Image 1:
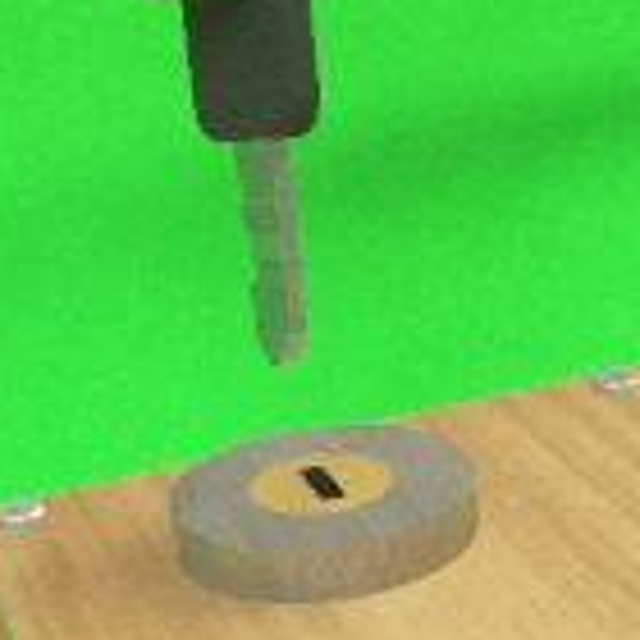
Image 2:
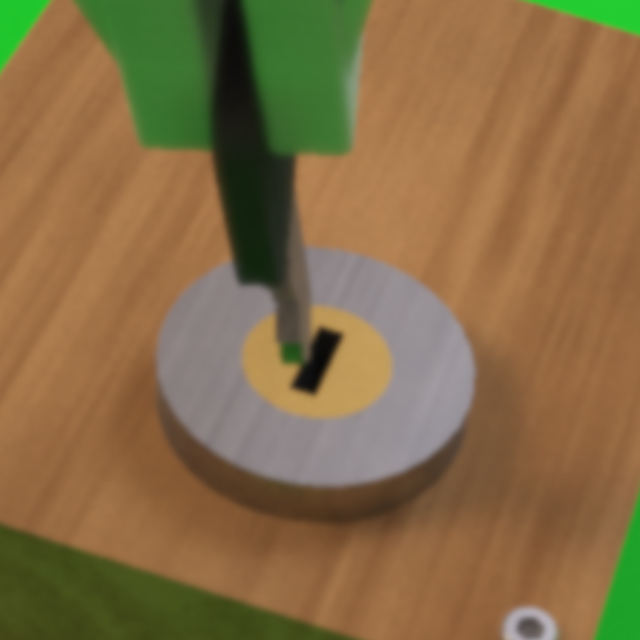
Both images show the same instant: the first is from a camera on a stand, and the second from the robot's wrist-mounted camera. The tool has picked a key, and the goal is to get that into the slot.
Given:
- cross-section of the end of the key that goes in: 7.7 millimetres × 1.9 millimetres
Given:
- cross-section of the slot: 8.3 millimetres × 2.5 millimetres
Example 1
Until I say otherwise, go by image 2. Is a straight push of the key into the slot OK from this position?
No. Tilt the key's rear end 8° right and 12° away from the camera, pivoting on its leading end. Roll it 14° clockwise, as seen from its rear end. Move the key 2 mm right and 8 mm away from the camera. Then guide it straight in.
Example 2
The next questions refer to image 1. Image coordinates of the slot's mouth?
[321, 483]
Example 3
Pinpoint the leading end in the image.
[283, 363]
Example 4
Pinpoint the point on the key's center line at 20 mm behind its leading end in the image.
[260, 152]
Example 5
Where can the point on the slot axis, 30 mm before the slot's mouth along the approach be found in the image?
[285, 176]
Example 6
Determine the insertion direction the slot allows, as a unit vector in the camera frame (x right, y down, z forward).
[0.08, 0.90, 0.43]
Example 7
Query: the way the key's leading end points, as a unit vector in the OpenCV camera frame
[0.09, 0.98, 0.20]
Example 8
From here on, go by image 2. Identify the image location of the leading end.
[298, 347]
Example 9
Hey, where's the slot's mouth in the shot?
[317, 360]
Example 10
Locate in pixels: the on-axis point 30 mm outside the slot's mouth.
[343, 99]
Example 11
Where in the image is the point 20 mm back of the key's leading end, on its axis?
[275, 205]
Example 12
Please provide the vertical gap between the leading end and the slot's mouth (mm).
10
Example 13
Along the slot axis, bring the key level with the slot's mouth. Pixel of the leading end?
[292, 422]
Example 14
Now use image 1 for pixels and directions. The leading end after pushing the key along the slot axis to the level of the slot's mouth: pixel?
[294, 455]
